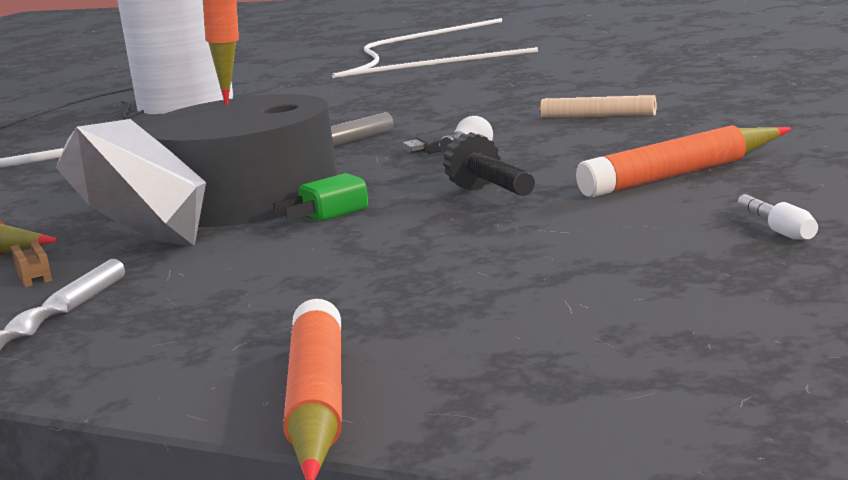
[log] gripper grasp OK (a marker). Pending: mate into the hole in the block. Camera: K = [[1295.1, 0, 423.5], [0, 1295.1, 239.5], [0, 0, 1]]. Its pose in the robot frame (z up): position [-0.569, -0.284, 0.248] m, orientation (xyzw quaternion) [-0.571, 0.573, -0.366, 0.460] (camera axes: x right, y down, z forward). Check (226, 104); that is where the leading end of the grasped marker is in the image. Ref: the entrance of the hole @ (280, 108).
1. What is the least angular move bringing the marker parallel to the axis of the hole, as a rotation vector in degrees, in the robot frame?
[-5, 1, 0]
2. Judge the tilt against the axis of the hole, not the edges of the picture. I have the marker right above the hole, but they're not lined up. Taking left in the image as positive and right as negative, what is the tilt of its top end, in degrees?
-5°
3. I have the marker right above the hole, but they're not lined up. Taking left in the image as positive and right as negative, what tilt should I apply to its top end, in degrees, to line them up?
5°
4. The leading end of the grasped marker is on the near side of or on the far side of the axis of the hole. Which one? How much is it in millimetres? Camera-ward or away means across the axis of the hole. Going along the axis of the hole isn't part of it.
Can't tell exactly from this view: probably between 28.0 mm to the far side and 40.0 mm to the far side. I'd look again from closer, or from another side.
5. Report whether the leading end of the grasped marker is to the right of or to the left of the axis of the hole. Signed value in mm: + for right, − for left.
-28.4
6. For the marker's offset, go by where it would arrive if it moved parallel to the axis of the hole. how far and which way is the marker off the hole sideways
28.4 mm left
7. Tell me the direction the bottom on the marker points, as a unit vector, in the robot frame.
[0.02, 0.10, -1.00]
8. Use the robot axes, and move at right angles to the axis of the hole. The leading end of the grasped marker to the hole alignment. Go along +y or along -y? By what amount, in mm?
-y, 34.8 mm
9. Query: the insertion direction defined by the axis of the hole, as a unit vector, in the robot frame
[0.00, 0.00, -1.00]
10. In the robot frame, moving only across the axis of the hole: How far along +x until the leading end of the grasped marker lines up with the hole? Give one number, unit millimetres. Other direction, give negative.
-23.9
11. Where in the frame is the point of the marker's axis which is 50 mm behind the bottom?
(220, 14)
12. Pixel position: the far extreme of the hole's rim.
(279, 105)
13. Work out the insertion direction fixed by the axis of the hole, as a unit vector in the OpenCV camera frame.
[0.11, 0.95, 0.31]
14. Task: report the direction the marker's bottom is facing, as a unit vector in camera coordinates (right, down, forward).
[0.01, 0.94, 0.33]
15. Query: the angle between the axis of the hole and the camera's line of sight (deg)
79°
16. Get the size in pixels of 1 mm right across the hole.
1.9
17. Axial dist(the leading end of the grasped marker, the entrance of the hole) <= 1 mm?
Yes
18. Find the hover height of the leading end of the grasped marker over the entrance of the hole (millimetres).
0.2 mm
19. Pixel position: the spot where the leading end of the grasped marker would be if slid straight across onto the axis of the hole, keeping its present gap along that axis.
(280, 108)
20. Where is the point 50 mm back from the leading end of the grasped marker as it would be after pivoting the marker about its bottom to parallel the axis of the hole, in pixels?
(212, 14)
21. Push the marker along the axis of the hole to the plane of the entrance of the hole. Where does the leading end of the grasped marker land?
(226, 104)
